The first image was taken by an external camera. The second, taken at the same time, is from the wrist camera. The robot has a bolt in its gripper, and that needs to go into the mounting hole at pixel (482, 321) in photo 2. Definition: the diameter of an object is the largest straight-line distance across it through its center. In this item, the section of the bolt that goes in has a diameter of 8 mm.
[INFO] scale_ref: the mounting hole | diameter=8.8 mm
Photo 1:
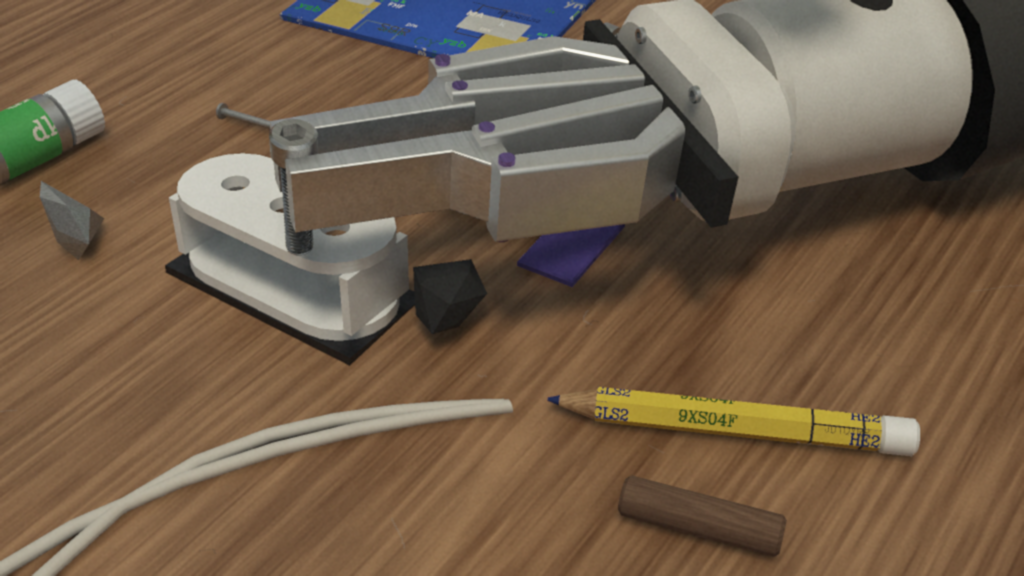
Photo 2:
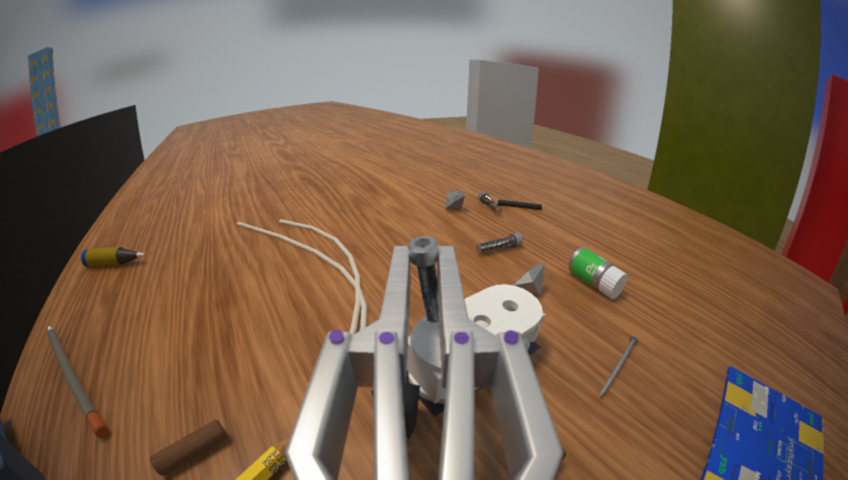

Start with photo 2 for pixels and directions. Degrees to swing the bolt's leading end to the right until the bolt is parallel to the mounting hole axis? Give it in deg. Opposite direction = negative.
-11

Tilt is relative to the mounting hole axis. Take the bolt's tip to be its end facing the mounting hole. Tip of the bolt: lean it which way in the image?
Left

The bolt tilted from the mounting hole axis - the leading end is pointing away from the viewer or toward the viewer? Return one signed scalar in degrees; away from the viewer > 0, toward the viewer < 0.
+2

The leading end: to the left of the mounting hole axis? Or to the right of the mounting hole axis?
Left
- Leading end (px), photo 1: [299, 246]
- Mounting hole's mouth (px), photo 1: [284, 204]
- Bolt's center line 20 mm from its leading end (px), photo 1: [296, 195]
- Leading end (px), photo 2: [433, 317]
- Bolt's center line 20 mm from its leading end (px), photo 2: [429, 285]
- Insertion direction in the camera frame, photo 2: [-0.07, 0.85, 0.53]
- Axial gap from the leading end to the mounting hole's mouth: 1 mm
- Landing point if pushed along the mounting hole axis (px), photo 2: [433, 318]
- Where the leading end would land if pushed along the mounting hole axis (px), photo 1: [299, 248]
